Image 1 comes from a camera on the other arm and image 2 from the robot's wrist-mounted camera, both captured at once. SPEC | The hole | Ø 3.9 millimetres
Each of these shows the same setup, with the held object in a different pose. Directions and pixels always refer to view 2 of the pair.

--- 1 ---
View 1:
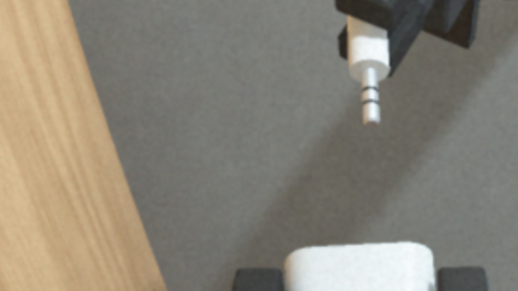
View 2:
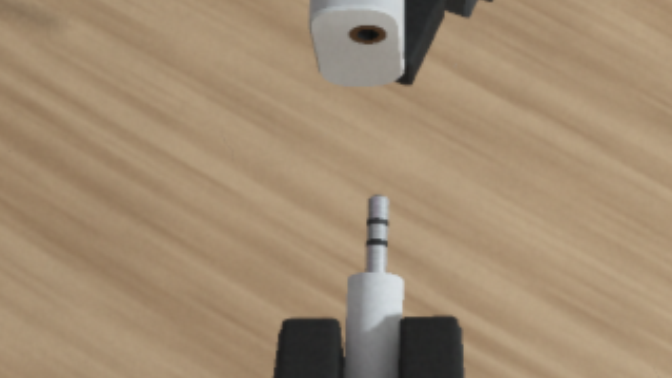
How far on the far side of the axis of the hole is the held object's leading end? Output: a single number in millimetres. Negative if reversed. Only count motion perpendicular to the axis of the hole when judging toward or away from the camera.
1.7
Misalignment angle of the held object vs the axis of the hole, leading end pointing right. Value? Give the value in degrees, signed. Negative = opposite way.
2

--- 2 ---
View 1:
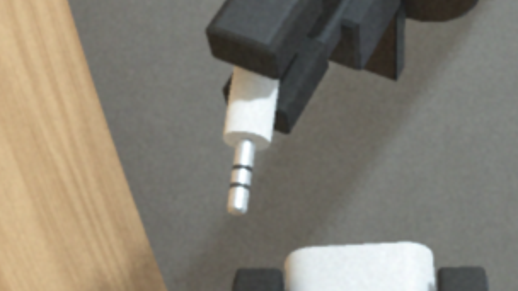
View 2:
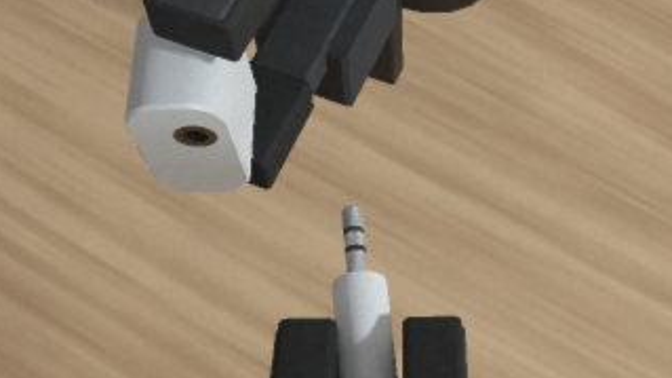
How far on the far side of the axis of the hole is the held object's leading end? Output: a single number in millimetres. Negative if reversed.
23.0
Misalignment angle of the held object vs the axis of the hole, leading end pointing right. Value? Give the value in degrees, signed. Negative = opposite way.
-5

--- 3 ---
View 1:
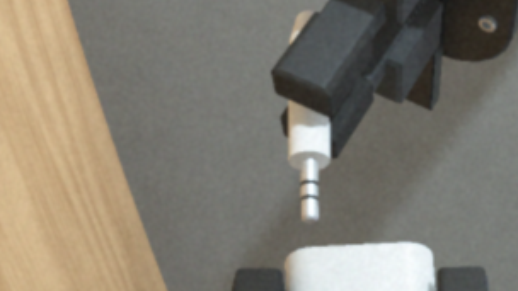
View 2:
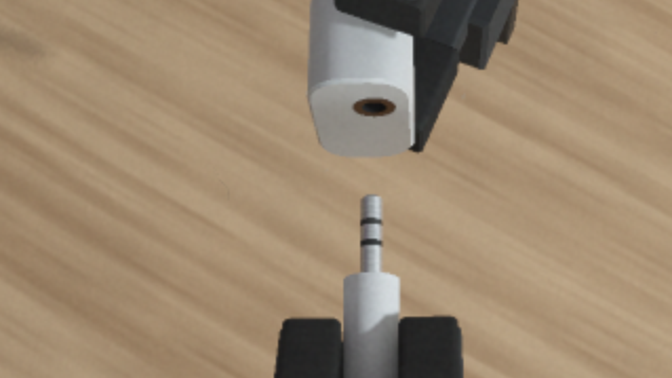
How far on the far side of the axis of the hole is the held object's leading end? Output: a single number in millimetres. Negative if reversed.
15.4
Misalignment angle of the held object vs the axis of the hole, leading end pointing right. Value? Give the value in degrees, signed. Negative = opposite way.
0
